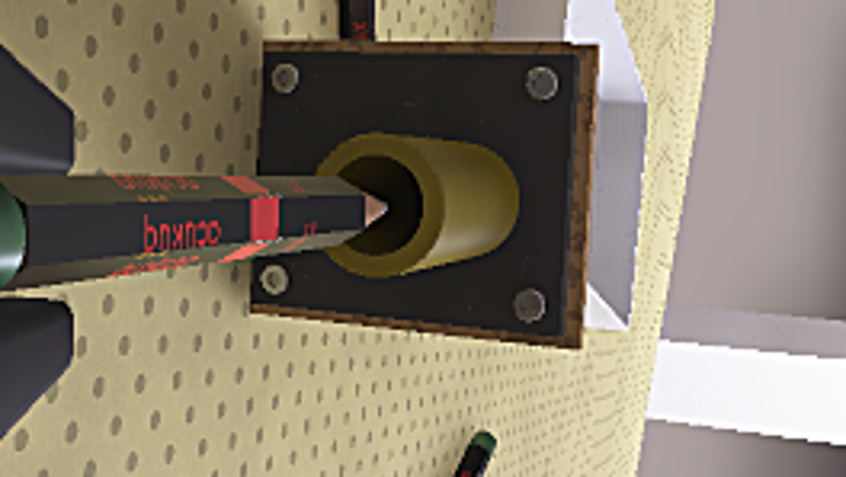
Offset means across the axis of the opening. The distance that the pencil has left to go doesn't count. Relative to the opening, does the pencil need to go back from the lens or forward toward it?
Back from the lens, 3.2 mm.
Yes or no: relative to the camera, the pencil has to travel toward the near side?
No
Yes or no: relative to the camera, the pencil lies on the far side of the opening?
No
